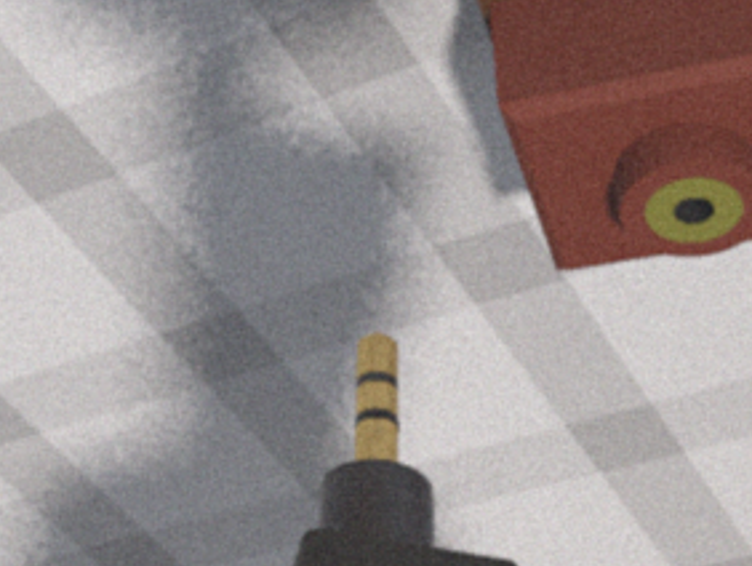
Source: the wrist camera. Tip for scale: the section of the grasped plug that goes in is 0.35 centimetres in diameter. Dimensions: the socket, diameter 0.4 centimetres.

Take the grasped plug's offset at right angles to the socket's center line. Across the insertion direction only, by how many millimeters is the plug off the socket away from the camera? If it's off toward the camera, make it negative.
-11.3 mm
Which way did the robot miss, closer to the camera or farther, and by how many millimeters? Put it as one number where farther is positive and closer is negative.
-11.3 mm
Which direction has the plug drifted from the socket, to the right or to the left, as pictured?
It has drifted to the left.
